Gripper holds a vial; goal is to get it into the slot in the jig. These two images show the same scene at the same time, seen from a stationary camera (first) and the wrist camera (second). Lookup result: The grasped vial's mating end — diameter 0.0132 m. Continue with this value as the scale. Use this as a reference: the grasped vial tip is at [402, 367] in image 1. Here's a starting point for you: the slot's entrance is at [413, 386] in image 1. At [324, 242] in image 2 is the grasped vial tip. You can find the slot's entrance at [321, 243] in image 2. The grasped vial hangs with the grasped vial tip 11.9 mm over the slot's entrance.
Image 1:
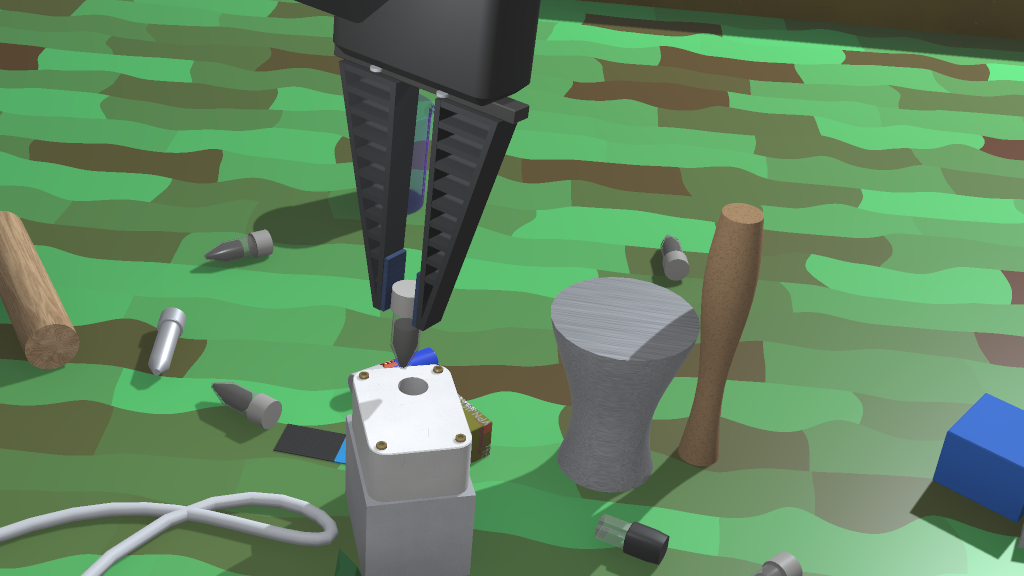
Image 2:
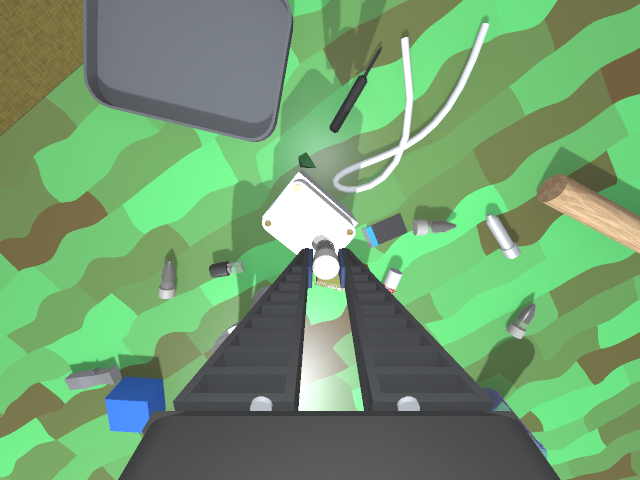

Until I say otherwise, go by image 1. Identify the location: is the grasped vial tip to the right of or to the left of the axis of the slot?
left

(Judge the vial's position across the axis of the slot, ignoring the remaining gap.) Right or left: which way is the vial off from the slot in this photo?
It's off to the left.

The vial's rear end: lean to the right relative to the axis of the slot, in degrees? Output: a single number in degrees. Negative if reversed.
2.6

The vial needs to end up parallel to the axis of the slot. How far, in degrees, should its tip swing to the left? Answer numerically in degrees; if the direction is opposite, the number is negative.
-2.6

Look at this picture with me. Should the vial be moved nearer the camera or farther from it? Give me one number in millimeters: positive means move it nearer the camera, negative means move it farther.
-2.2 mm

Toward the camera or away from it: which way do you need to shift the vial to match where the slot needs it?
Away
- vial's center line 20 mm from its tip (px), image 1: [406, 329]
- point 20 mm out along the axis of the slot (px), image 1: [414, 350]
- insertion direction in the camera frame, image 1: [-0.07, 0.84, 0.54]
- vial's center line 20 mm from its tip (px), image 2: [325, 253]
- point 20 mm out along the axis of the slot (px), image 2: [321, 252]
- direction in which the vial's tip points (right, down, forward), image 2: [0.00, -0.35, 0.94]
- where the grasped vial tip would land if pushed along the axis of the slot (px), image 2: [324, 237]
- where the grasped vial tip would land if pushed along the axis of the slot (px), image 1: [402, 388]

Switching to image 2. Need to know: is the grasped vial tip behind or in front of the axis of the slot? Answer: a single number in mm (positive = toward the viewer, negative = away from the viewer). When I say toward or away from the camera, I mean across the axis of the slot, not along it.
4.7

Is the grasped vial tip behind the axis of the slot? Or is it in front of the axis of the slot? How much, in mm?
4.7 mm in front
